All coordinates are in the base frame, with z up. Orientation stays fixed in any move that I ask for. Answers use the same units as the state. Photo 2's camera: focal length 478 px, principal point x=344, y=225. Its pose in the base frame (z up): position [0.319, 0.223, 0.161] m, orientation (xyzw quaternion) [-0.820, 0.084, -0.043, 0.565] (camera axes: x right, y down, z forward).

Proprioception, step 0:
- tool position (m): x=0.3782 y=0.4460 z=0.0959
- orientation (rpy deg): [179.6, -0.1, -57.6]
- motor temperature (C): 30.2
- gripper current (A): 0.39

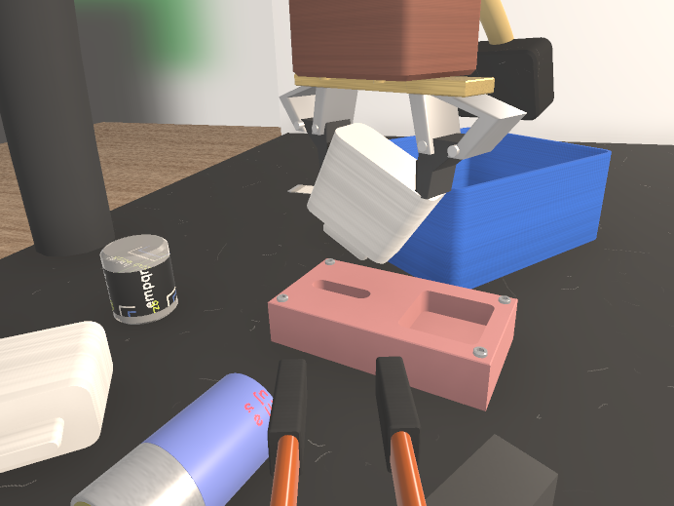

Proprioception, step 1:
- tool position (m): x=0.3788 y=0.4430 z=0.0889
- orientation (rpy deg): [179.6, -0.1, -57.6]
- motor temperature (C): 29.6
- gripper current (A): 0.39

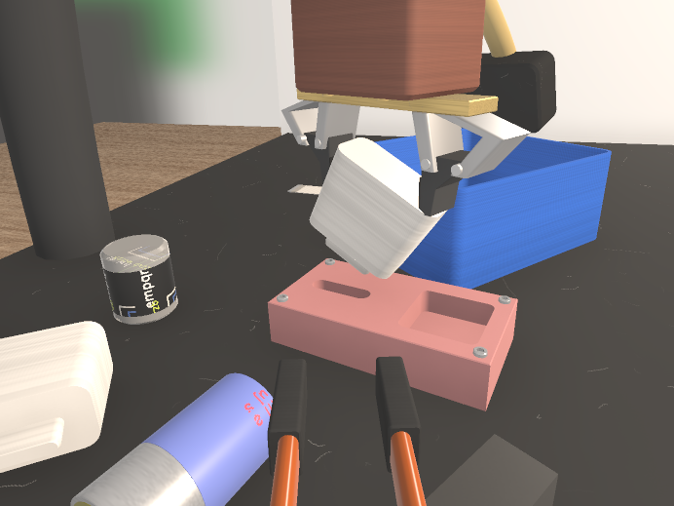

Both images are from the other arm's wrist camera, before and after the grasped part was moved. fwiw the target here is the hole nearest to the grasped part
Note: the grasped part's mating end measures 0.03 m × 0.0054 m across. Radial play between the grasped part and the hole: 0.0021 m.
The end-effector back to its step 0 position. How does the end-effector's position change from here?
x=-0.0006 y=0.0030 z=0.0070
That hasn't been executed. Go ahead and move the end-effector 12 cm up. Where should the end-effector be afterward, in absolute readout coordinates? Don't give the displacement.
x=0.3788 y=0.4430 z=0.2089
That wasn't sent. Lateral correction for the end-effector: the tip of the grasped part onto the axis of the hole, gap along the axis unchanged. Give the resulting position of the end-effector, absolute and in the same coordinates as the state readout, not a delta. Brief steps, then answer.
Now at x=0.3788 y=0.4430 z=0.0889
Move by x=-0.0049 y=-0.0073 z=0.0000
x: 0.3788 - 0.0049 = 0.3739
y: 0.4430 - 0.0073 = 0.4357
z: 0.0889 + 0.0000 = 0.0889
So: x=0.3739 y=0.4357 z=0.0889
